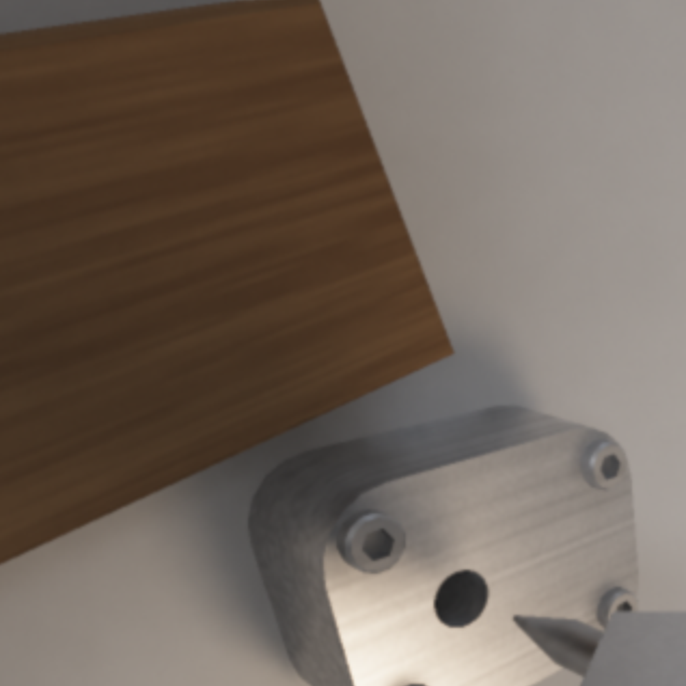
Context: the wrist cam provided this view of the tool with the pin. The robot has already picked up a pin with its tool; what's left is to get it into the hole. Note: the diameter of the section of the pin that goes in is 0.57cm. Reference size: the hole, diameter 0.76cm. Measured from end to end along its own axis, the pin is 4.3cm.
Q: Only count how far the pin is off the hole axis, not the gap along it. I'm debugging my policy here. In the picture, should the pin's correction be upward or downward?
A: Downward
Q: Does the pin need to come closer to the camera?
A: Yes.
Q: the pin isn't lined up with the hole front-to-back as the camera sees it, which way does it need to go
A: forward, toward the camera
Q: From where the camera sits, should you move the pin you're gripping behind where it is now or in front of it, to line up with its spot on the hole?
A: In front
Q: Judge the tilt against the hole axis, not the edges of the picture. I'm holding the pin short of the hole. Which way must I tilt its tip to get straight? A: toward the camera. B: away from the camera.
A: B
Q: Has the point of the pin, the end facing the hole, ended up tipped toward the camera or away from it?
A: Toward the camera
